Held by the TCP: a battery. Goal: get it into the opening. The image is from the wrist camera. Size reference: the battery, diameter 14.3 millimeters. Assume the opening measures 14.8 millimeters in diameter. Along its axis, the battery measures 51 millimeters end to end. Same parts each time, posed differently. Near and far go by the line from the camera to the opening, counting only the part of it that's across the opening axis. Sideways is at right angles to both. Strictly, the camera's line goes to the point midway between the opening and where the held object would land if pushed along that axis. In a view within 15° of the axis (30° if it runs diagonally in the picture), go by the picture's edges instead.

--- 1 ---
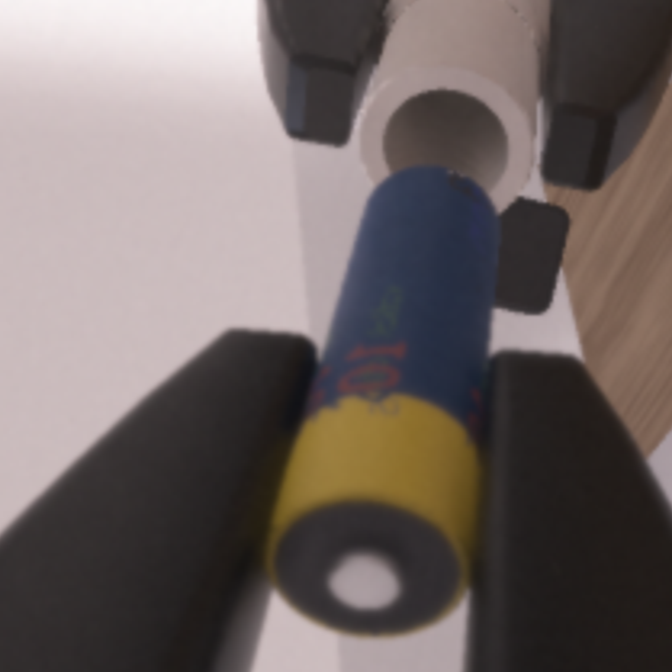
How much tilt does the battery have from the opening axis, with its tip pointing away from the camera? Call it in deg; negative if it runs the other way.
0

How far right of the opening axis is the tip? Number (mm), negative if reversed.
0.0

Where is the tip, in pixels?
[431, 226]

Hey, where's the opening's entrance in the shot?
[446, 149]

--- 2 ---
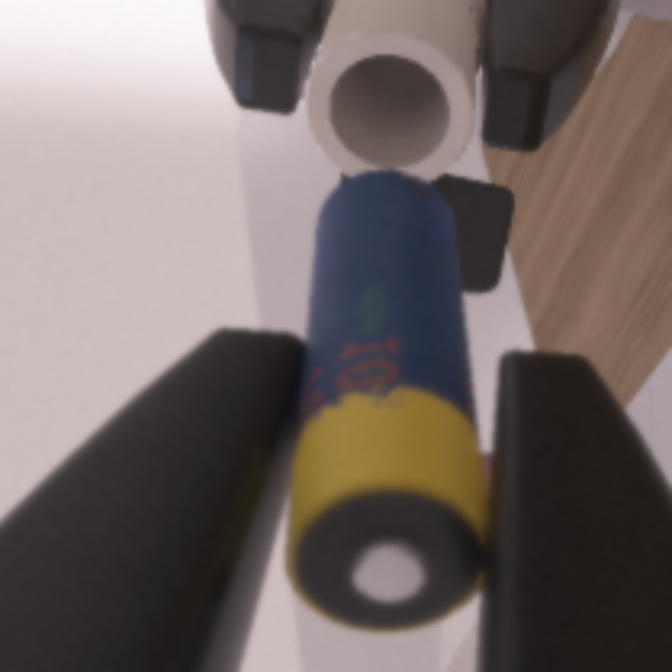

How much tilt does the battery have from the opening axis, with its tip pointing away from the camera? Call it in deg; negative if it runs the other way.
2

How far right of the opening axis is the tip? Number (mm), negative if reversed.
1.8

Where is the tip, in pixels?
[386, 231]

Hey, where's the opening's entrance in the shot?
[389, 113]

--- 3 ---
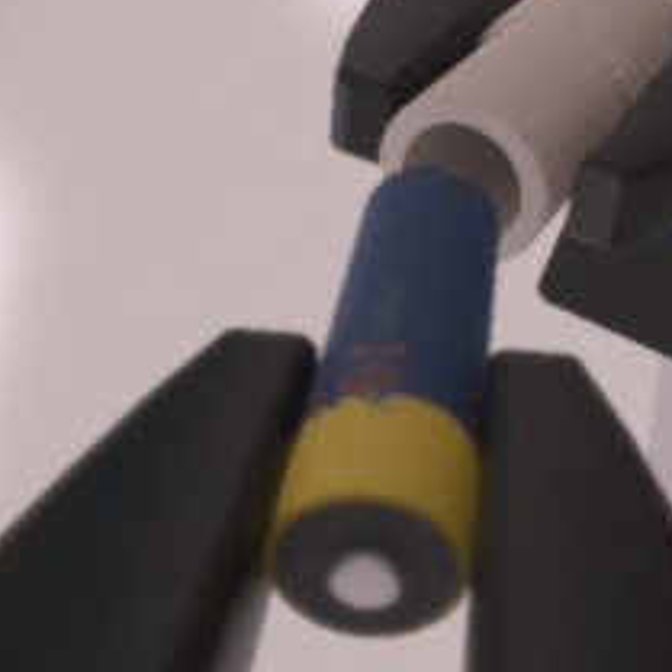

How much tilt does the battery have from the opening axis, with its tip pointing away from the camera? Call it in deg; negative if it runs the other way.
14

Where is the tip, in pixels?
[431, 226]

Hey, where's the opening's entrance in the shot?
[461, 184]

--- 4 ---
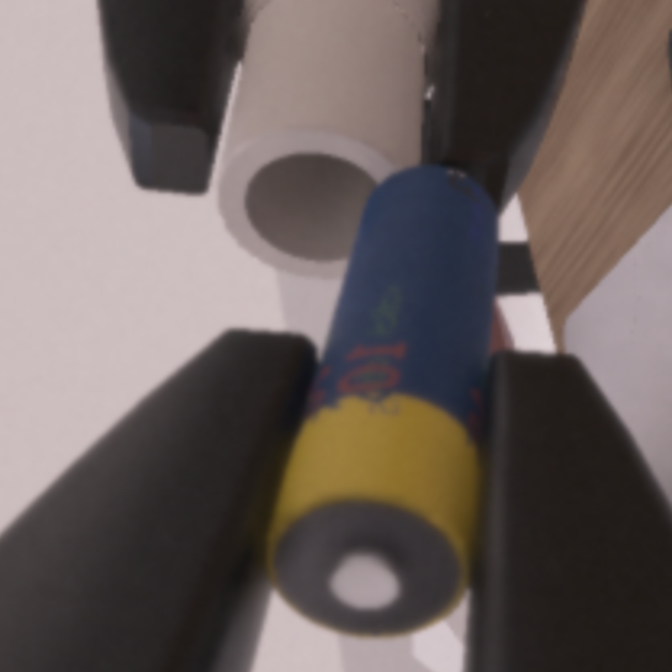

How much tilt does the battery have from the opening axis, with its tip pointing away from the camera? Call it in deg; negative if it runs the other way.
12

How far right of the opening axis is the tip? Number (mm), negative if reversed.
11.9

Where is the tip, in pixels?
[431, 226]

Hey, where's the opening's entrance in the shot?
[317, 209]

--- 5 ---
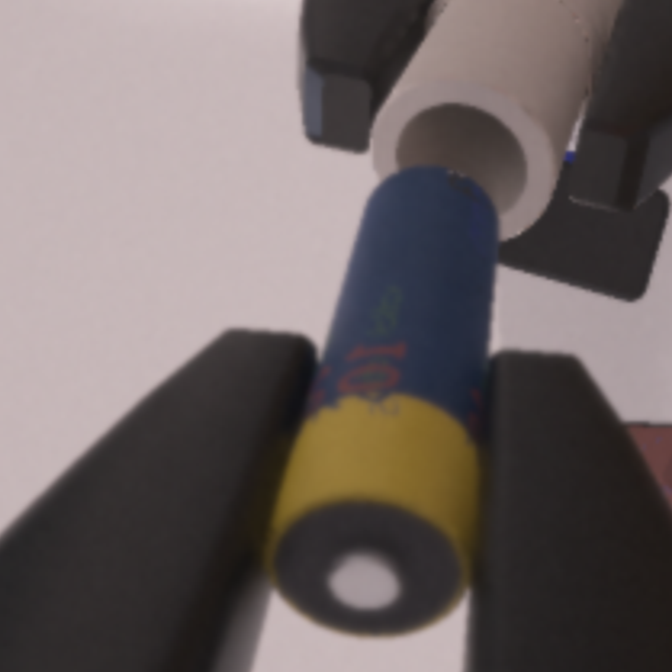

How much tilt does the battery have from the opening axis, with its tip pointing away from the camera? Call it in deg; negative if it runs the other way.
7

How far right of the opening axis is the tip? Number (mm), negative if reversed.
-0.1

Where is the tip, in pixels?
[431, 226]

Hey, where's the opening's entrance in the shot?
[461, 165]

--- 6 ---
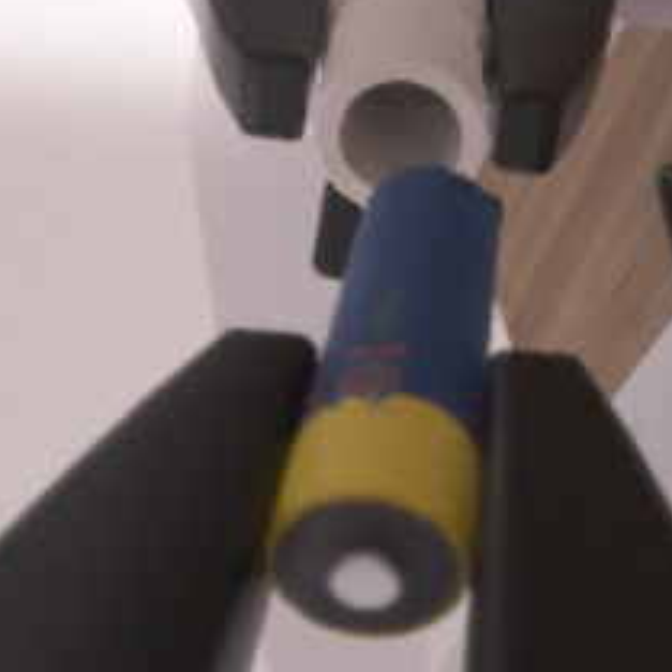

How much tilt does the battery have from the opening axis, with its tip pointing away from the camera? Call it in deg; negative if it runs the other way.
0

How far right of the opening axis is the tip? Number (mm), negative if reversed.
3.5

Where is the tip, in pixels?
[431, 226]

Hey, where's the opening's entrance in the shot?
[401, 139]
